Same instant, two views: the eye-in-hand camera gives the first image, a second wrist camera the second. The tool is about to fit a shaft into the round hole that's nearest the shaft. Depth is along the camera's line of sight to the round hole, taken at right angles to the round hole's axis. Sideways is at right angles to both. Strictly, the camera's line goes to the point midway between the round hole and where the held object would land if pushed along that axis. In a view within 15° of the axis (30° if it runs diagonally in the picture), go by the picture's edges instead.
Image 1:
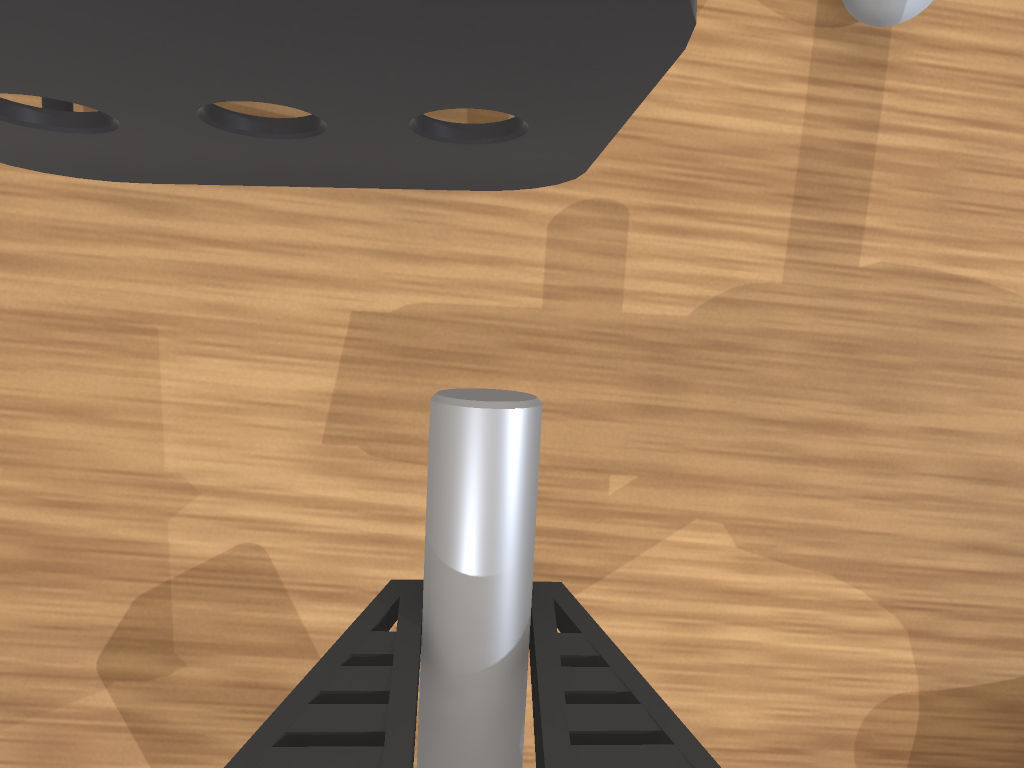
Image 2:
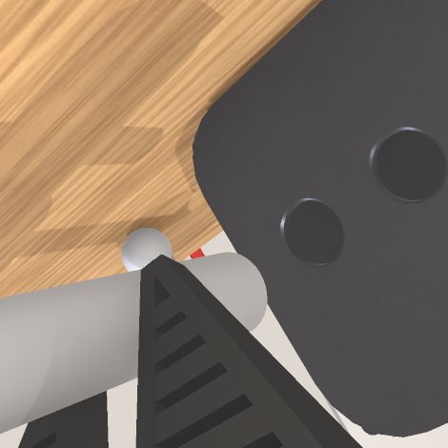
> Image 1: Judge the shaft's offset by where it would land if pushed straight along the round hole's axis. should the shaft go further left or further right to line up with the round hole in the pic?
further left

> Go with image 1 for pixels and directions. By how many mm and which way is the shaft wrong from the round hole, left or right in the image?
2.5 mm right

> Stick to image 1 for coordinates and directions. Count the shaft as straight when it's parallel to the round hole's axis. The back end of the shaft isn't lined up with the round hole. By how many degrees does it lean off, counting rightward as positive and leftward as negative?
-2°

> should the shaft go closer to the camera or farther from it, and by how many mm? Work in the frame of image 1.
farther from the camera, 5.8 mm

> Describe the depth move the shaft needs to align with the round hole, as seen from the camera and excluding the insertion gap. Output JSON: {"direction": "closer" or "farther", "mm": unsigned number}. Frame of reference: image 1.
{"direction": "farther", "mm": 5.8}

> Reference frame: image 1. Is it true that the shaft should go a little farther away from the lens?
Yes

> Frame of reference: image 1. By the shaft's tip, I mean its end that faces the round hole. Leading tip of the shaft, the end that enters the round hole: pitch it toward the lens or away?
Away

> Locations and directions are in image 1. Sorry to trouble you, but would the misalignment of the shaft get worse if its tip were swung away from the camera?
No
